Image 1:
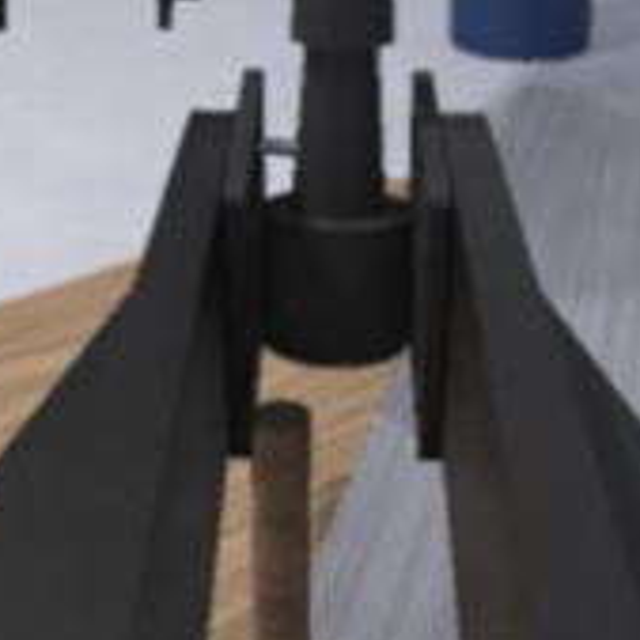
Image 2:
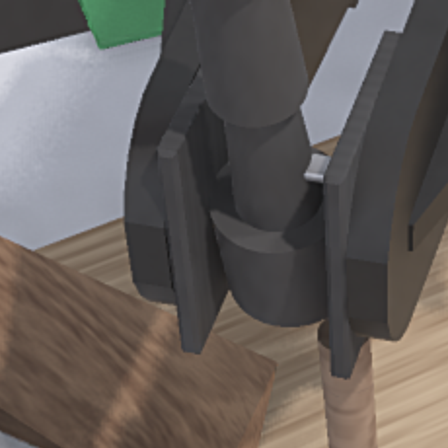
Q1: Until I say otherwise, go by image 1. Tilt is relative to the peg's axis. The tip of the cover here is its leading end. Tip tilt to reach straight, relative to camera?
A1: 7° away from the camera.
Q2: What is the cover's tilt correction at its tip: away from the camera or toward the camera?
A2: The tip needs 7° away from the camera.
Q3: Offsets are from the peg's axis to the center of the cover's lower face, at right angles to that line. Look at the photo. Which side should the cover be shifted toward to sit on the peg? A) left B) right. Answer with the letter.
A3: A
